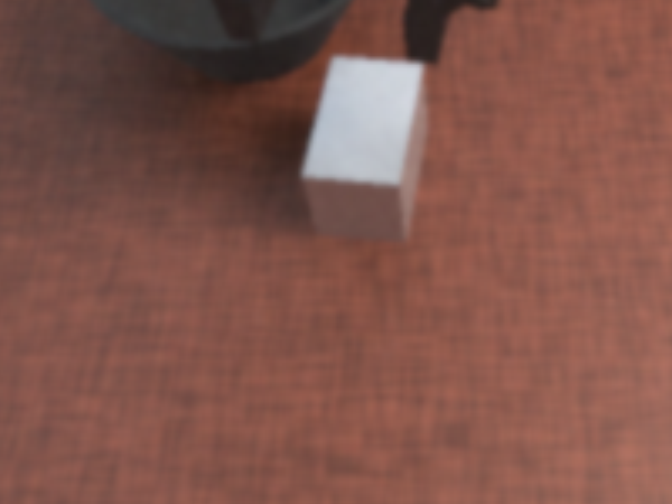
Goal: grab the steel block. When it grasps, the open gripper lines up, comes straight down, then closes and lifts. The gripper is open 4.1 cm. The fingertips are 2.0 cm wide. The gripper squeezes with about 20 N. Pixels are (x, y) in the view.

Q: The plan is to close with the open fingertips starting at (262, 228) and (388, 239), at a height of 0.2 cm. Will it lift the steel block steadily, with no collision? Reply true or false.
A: false
